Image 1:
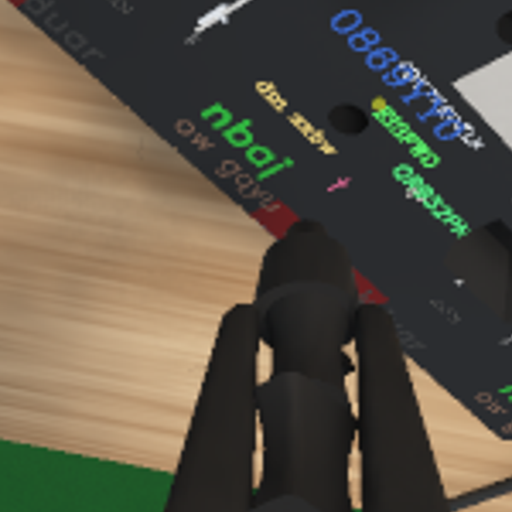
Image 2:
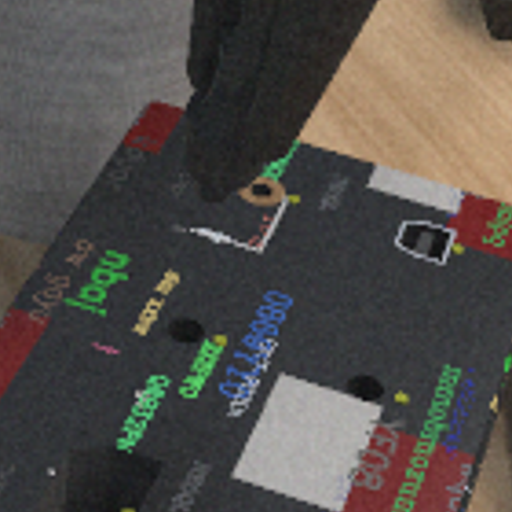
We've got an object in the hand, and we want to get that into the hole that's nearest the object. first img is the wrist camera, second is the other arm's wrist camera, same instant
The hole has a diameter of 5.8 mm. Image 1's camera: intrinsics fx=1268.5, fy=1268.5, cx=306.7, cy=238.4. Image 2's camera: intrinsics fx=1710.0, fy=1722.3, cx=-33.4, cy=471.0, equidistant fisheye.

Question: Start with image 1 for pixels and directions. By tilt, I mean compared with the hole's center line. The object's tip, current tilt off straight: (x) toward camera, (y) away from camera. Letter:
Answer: y
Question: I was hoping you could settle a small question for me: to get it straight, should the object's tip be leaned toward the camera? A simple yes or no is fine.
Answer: Yes
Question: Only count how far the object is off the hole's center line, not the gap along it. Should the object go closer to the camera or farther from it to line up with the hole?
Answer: Farther
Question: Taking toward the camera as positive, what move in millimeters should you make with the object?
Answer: -2.3 mm
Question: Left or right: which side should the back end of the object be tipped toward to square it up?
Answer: Left
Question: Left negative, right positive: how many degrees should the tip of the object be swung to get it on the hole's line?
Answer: 9°
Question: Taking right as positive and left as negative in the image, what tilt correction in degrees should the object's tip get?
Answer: 9°
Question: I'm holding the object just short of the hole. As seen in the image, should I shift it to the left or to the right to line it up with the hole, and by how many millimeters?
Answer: To the right, 1.9 mm
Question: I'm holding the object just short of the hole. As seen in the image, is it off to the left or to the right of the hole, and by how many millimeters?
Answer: To the left, 1.9 mm
